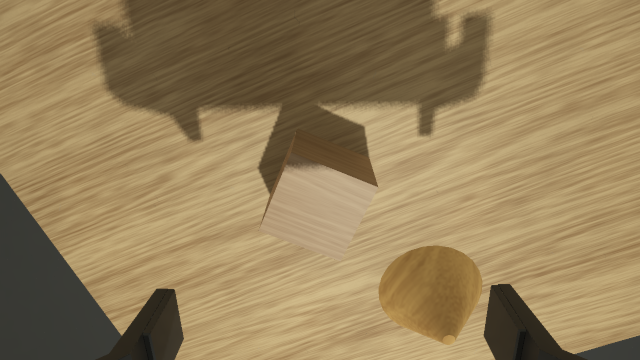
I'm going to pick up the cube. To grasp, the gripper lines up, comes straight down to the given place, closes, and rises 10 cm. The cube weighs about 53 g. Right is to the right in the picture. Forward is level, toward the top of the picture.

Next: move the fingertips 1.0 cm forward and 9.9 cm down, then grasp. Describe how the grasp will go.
It's held firmly, and lifts cleanly.

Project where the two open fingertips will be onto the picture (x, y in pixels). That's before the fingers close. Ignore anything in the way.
(235, 183) and (427, 180)

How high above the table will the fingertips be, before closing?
0.9 cm
